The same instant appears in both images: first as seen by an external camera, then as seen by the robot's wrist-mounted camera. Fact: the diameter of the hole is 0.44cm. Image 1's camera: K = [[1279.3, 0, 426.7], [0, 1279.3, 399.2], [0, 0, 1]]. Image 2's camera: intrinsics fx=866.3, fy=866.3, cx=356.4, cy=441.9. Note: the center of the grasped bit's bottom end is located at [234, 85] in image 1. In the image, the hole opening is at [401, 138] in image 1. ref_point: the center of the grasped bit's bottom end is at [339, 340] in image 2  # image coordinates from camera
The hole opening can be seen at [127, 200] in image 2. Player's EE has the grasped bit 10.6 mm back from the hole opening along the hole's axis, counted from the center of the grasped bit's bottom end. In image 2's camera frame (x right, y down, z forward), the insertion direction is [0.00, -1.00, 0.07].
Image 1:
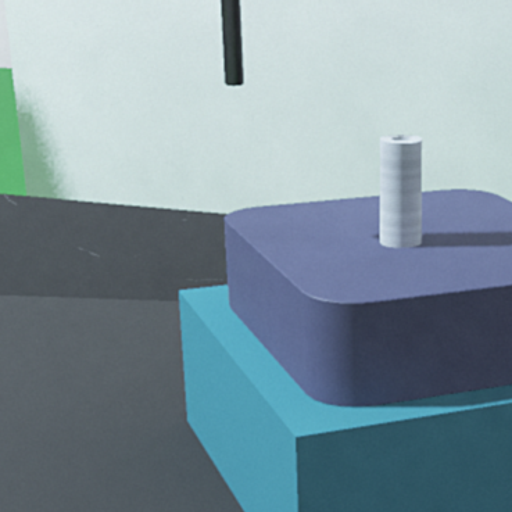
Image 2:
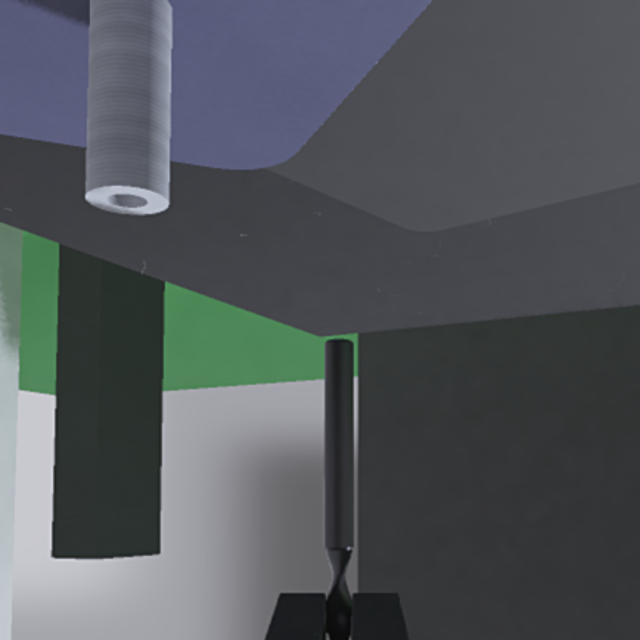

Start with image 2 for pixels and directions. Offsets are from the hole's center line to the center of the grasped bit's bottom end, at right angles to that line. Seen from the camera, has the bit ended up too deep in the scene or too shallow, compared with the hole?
Too deep
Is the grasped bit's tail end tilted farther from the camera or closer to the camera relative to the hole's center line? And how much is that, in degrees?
0°
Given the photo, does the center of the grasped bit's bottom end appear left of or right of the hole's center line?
right
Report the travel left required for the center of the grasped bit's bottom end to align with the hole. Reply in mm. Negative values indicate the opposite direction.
26
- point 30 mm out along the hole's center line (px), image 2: [122, 471]
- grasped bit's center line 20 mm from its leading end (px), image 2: [339, 483]
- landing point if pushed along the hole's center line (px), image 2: [339, 266]
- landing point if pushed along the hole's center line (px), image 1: [236, 136]
